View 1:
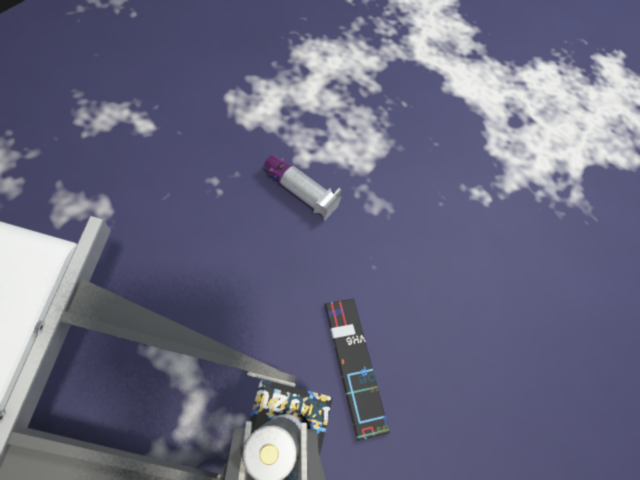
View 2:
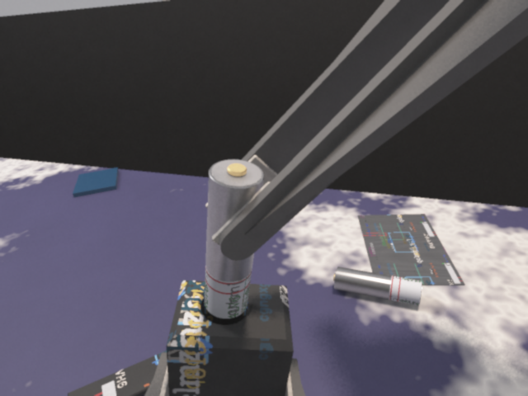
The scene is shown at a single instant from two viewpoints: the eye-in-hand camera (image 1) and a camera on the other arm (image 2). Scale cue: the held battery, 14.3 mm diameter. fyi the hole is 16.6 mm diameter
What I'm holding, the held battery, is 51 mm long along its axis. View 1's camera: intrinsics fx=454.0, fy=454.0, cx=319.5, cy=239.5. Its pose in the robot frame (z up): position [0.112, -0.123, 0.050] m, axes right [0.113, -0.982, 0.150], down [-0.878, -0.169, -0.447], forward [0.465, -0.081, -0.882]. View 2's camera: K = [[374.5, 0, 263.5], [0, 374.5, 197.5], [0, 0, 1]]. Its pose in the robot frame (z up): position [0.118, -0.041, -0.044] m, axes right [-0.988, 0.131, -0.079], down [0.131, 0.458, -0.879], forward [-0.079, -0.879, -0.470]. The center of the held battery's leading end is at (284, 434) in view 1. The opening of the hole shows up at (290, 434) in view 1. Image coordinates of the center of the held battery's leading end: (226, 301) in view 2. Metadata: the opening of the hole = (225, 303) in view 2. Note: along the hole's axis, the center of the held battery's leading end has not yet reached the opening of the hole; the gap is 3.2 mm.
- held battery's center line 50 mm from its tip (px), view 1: (269, 454)
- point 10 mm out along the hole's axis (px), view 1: (290, 437)
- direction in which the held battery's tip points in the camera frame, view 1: [0.00, 0.31, 0.95]
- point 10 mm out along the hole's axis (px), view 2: (226, 281)
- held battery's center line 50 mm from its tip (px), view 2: (236, 172)
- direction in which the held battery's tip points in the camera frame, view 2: [-0.11, 0.82, 0.56]
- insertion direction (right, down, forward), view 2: [-0.09, 0.87, 0.49]
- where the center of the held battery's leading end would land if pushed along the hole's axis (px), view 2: (225, 308)
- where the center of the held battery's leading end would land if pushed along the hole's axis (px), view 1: (284, 433)
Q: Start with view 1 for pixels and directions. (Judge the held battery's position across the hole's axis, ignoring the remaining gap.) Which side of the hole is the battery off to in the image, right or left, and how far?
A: Left, 2.2 mm
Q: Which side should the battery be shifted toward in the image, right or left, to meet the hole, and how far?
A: Right, 2.2 mm
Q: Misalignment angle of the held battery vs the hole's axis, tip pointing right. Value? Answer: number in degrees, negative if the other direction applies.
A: 5
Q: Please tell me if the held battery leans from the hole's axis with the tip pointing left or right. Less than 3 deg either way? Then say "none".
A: right
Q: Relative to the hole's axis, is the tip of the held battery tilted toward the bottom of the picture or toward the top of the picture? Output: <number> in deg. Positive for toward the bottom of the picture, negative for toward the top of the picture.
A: 0
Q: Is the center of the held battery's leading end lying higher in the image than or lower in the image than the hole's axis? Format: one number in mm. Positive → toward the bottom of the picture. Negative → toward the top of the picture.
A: -0.2
